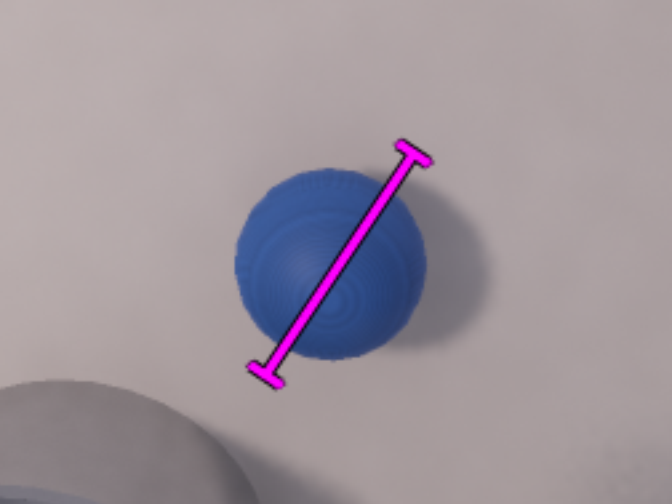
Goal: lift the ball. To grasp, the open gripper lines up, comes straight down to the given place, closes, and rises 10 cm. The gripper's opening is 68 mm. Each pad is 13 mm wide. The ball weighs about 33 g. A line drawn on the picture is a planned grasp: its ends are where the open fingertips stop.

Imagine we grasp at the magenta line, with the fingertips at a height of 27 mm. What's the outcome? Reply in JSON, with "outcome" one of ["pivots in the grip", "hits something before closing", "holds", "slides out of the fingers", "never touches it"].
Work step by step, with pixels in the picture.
Open fingertips: [265, 375] and [413, 153]
Way in: clear.
The fingers overlap it by 20 mm from their tips.
Width at the pads: 46 mm
Once gripped, the pads press on it about 10° from head-on.
Weight: about 33 g
Center of mass: [330, 265], 1 mm horizontally from the middle of where it's gripped
The pads can hold that.
Answer: {"outcome": "holds"}
